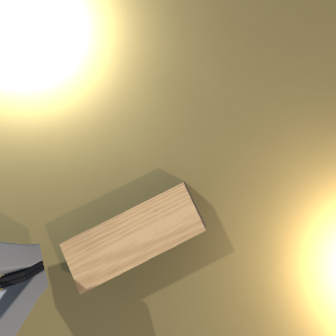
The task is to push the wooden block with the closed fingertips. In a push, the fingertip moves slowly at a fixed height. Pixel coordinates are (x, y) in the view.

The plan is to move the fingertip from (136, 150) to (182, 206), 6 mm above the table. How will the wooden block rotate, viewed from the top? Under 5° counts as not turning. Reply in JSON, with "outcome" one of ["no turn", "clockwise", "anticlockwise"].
{"outcome": "clockwise"}
